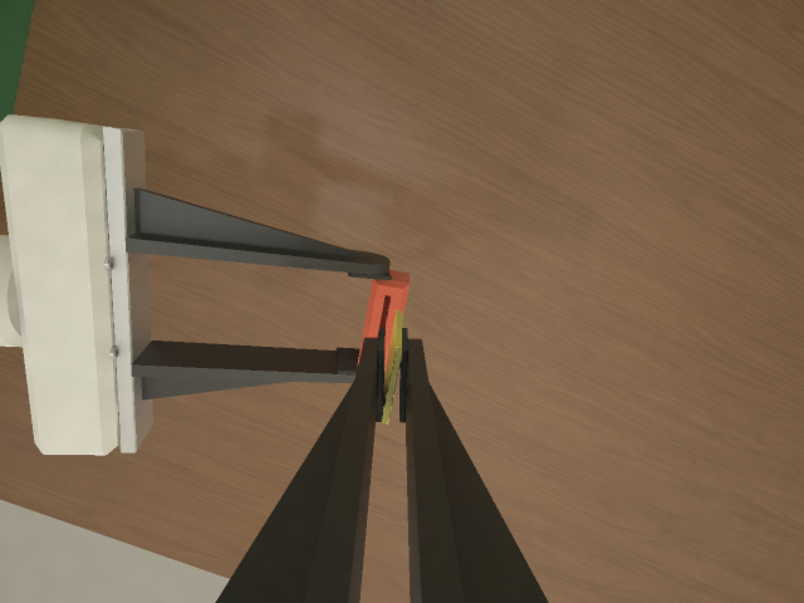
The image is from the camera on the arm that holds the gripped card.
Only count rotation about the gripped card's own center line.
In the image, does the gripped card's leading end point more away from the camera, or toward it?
away

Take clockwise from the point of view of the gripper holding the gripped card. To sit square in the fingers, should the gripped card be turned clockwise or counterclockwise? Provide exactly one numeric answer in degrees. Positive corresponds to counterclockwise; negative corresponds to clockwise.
+9

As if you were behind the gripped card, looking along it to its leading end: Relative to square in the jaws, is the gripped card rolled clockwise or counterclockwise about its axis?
clockwise
